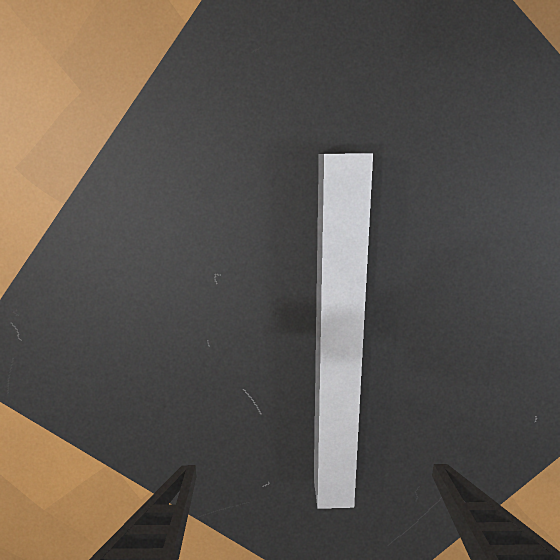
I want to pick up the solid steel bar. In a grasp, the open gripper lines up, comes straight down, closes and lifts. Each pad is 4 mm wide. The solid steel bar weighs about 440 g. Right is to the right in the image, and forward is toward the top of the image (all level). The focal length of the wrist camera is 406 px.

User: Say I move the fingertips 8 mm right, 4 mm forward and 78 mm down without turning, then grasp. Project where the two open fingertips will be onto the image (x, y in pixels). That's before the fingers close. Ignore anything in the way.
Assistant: (241, 339) and (386, 339)

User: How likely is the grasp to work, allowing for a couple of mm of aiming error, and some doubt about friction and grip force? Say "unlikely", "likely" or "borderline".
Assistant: likely
